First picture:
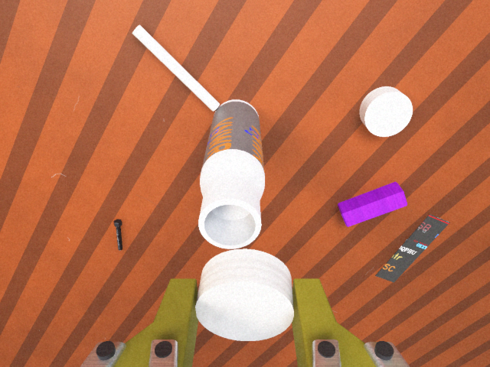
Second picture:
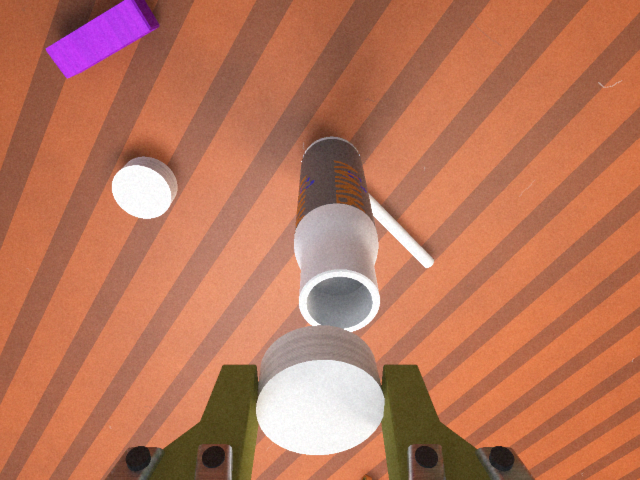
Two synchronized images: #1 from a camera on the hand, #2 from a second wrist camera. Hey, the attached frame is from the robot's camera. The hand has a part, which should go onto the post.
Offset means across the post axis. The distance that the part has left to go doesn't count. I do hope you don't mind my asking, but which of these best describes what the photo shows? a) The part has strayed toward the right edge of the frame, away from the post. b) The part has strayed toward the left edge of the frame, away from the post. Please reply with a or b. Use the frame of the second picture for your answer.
b
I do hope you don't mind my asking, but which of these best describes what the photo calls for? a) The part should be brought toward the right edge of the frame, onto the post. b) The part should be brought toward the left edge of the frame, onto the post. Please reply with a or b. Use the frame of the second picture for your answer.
a
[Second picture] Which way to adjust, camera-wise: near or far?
Far.
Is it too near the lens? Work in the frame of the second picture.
Yes
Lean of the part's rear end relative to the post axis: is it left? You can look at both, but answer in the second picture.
No
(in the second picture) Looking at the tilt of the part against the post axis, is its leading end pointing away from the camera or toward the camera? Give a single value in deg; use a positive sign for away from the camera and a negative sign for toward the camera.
5
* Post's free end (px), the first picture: (229, 225)
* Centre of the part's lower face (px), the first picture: (246, 280)
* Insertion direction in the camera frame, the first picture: [0.00, -0.51, 0.86]
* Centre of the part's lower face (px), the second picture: (318, 372)
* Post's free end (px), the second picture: (339, 303)
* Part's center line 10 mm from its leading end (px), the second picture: (320, 399)
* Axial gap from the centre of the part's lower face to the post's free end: 30.8 mm
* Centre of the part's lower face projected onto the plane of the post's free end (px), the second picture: (318, 302)
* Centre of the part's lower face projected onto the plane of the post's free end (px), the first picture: (246, 227)
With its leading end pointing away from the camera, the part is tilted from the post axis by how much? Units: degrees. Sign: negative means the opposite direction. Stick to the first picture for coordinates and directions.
-5
